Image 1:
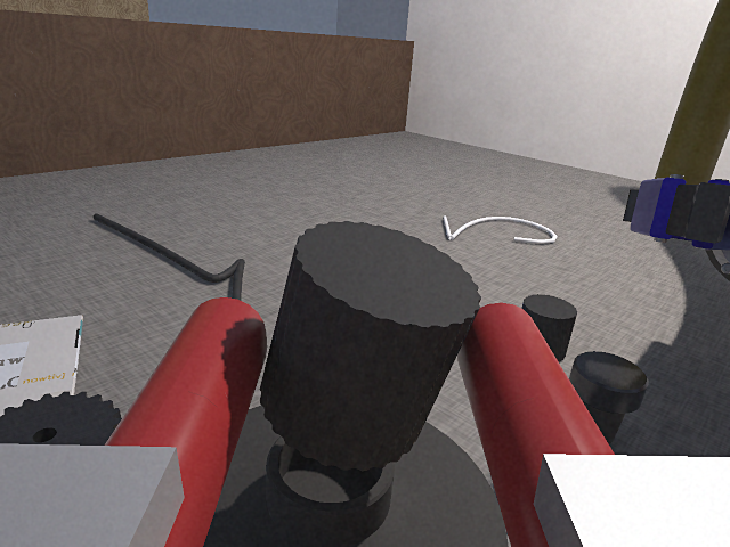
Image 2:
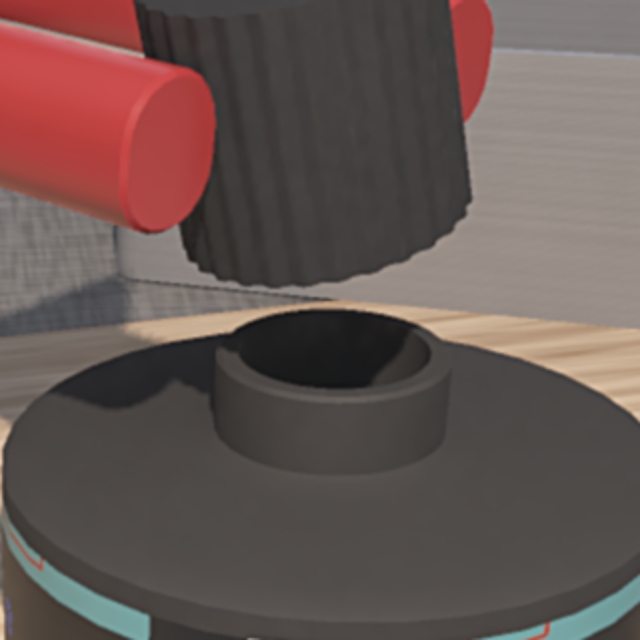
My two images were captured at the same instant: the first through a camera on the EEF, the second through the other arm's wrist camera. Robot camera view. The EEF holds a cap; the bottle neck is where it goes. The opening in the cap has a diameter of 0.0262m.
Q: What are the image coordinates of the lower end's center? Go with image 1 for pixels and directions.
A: [341, 401]
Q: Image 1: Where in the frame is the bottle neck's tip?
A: [331, 459]
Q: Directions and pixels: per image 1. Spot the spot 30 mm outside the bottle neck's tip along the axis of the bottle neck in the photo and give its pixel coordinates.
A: [338, 328]
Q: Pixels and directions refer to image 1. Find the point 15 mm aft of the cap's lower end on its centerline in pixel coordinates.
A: [364, 337]
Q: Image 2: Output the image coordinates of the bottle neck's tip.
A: [333, 350]
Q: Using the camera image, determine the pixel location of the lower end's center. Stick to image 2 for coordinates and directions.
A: [324, 217]
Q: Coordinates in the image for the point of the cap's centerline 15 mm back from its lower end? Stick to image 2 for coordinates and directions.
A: [303, 86]
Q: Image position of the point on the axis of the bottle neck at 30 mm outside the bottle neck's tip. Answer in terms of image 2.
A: [351, 80]
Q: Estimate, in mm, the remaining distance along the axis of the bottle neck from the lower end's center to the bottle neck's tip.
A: 15.4 mm
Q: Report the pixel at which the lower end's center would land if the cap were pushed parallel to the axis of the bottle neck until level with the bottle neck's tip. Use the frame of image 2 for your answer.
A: [315, 351]
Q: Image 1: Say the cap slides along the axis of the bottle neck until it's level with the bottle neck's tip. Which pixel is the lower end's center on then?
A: [337, 465]
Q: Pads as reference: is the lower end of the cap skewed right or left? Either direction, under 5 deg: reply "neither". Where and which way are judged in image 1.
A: left
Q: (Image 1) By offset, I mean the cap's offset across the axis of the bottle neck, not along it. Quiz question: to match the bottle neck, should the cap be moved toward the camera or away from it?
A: Away from it
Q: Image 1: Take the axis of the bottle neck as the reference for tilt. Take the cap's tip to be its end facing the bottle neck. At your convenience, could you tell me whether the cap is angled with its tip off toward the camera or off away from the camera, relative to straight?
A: Away
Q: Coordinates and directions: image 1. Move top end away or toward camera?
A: away
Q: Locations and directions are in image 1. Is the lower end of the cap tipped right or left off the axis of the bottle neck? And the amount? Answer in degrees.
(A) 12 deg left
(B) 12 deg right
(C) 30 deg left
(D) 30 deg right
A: A
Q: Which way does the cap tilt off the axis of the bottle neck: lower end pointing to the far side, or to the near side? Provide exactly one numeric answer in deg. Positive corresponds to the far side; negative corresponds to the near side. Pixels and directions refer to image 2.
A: 7
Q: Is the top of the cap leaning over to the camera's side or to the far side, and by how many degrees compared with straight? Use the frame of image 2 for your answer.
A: To the camera's side, 7 degrees.
